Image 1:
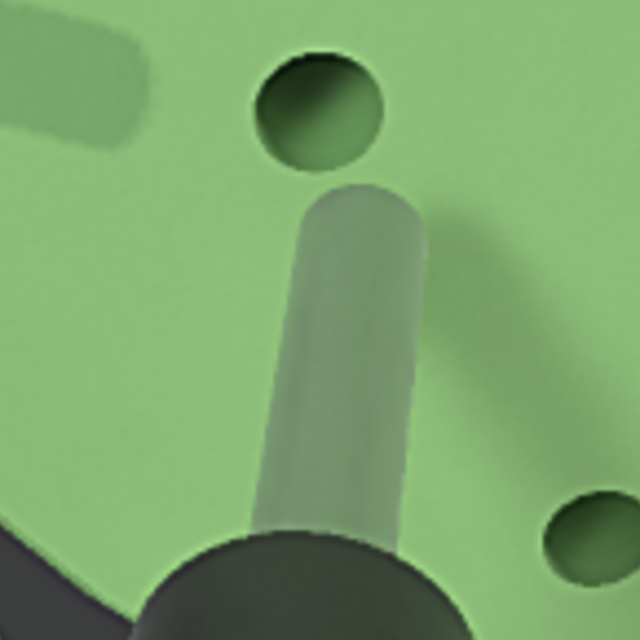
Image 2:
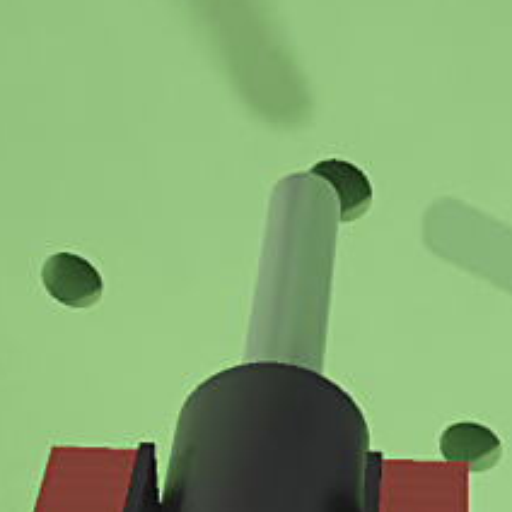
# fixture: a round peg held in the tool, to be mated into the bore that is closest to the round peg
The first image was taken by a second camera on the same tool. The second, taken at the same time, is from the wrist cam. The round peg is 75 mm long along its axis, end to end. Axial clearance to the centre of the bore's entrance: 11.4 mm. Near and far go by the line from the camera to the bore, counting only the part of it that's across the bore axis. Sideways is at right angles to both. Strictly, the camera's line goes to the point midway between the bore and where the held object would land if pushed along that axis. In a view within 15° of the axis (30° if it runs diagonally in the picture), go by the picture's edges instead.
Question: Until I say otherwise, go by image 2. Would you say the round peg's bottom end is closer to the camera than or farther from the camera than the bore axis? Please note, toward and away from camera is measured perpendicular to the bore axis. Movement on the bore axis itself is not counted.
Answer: closer
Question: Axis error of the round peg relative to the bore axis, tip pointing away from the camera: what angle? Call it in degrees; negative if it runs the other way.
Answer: 4
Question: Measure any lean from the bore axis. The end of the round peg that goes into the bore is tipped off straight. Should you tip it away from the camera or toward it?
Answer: toward
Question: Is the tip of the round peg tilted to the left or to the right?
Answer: The tip is tilted to the left.
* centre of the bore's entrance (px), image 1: (318, 113)
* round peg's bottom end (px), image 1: (362, 242)
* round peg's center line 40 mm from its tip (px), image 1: (317, 582)
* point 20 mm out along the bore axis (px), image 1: (350, 253)
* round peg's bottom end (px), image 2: (304, 204)
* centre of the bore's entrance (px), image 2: (337, 191)
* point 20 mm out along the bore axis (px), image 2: (299, 270)
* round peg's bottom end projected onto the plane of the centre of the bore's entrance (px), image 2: (326, 161)
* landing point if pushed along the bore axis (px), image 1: (344, 164)
